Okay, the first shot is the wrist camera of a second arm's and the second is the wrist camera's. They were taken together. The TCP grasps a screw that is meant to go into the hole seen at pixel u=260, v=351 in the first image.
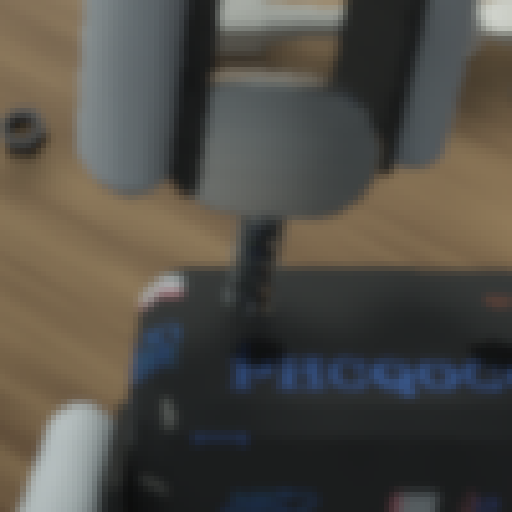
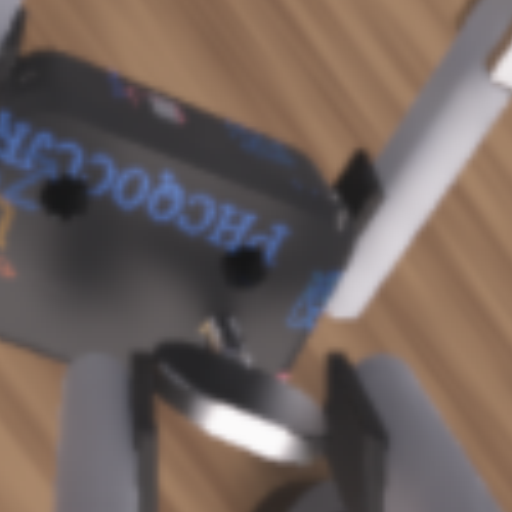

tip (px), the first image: [249, 305]
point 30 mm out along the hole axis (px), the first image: [268, 61]
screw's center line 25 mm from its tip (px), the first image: [281, 90]
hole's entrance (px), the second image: [244, 267]
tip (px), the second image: [220, 331]
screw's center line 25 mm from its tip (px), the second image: [245, 424]
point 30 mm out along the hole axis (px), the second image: [298, 402]
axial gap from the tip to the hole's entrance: 0 mm
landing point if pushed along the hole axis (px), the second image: [219, 330]
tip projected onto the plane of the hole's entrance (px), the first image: [249, 309]

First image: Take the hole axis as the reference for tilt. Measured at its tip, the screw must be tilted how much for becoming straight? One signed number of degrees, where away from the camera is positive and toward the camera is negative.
-5°

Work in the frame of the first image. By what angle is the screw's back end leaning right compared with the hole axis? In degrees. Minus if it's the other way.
6

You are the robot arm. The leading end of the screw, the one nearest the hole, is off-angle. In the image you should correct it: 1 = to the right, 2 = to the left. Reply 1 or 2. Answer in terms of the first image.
1

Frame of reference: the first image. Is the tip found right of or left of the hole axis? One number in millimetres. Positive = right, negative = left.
-1

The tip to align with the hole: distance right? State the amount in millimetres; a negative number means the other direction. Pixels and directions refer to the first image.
1

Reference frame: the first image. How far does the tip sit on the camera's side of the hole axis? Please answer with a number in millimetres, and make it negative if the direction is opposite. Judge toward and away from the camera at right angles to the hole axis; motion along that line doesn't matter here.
-9

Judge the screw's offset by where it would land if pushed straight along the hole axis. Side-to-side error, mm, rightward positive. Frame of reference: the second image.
-5 mm

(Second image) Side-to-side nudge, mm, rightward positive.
5 mm
